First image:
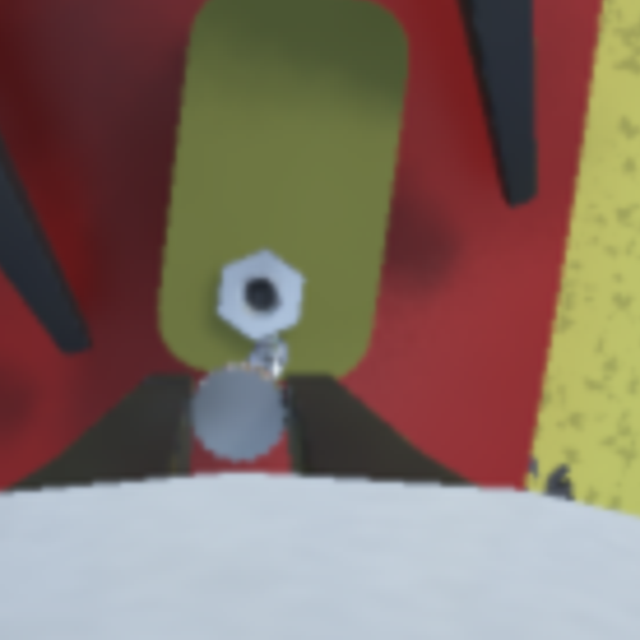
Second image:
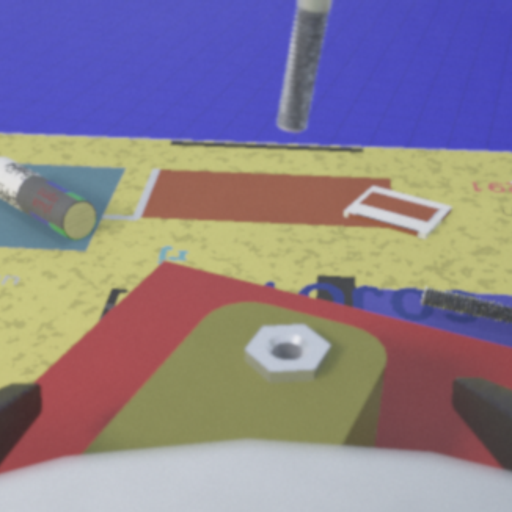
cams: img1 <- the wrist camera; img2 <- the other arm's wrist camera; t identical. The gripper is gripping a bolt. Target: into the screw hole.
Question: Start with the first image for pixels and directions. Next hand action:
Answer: Tilt the bolt's rear end 8.5 degrees to the right, pivoting on its leading end. Move the bolt 0.8 mm to the left. Then slide it straight in.
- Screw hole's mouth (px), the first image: (260, 295)
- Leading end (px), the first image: (271, 351)
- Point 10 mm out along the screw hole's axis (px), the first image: (261, 305)
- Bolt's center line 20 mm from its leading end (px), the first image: (253, 385)
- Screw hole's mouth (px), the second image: (287, 347)
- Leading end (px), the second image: (291, 125)
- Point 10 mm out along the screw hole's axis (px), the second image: (289, 304)
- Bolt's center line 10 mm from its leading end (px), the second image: (302, 64)
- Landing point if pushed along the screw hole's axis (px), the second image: (284, 345)
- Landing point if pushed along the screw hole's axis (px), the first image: (265, 297)
